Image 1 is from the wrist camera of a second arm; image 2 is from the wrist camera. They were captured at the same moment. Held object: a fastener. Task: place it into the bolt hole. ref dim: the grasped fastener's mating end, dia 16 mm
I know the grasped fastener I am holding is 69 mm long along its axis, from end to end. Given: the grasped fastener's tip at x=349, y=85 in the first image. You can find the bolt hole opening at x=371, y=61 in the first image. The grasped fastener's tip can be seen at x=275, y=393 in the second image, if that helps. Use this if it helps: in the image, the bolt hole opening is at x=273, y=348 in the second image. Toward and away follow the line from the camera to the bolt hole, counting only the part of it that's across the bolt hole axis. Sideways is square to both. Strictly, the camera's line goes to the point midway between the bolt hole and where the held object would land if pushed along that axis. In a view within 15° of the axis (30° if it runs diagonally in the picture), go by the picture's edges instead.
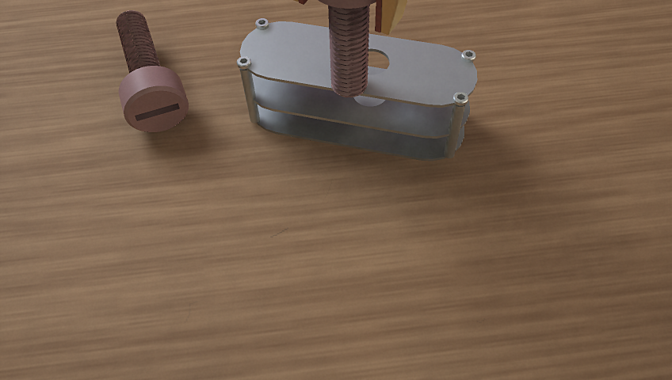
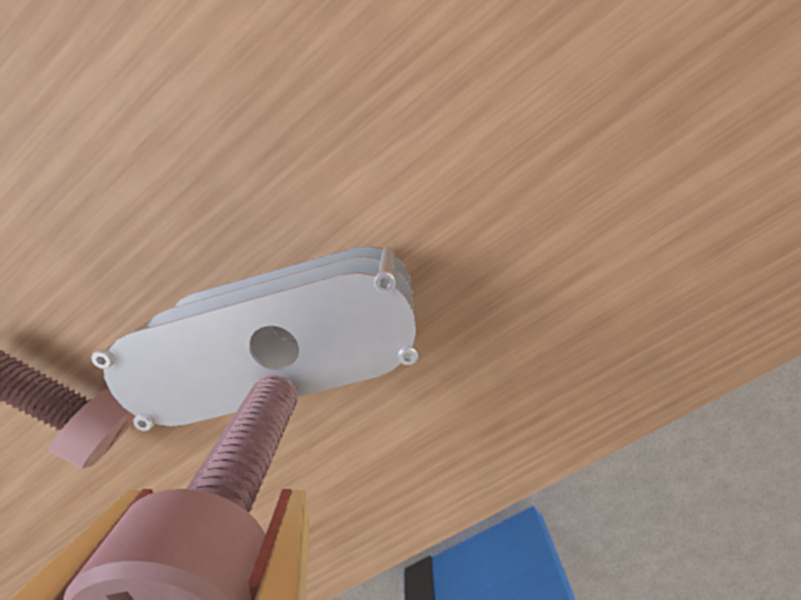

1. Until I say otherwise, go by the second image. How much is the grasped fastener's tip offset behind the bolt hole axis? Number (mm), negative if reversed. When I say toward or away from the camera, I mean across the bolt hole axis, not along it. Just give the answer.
+15.5

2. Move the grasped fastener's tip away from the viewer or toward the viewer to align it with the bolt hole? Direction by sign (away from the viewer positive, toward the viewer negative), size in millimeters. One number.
-15.5
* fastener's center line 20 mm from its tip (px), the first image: x=349, y=50
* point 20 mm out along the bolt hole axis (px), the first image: x=372, y=26
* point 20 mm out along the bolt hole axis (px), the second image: x=251, y=382
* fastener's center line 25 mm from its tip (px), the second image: x=247, y=445
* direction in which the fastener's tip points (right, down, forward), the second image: [0.00, -0.35, 0.94]
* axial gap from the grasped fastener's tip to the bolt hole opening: 0.2 mm
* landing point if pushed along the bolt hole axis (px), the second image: x=275, y=393
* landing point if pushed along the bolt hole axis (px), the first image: x=349, y=85
